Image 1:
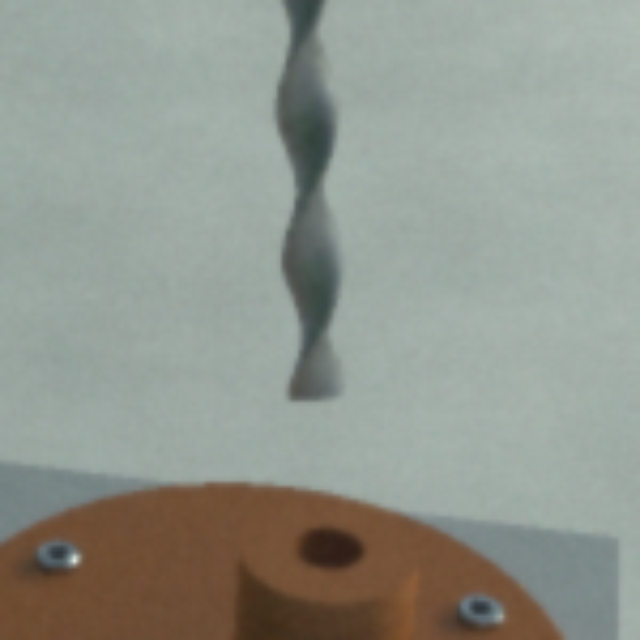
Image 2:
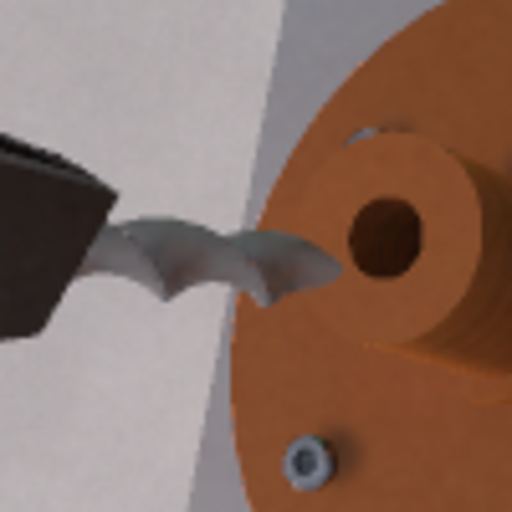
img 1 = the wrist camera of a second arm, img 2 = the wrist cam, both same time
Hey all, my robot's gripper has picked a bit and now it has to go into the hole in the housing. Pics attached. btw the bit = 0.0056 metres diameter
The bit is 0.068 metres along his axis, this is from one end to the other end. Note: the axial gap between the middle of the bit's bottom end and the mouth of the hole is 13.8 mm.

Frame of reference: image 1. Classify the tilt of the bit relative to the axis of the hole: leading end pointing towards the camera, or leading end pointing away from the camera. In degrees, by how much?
towards, 8°

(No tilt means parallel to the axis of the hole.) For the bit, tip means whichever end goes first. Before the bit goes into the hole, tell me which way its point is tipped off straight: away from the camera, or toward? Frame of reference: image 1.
Toward

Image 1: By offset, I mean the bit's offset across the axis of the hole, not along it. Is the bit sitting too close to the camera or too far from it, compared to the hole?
Too far

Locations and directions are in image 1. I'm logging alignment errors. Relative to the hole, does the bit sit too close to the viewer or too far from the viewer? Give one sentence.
It sits too far from the viewer.

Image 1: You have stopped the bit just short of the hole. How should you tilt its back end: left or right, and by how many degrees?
Right, 6°
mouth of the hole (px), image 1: (328, 548)
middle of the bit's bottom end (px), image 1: (316, 395)
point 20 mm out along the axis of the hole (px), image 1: (345, 368)
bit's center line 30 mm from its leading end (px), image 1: (305, 78)
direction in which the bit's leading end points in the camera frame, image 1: [0.09, 0.89, 0.45]
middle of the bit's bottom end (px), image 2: (307, 272)
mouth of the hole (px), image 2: (385, 238)
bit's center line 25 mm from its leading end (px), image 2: (125, 256)
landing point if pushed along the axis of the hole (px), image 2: (403, 304)
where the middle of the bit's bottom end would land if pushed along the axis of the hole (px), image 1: (306, 515)

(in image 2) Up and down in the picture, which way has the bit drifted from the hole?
Down
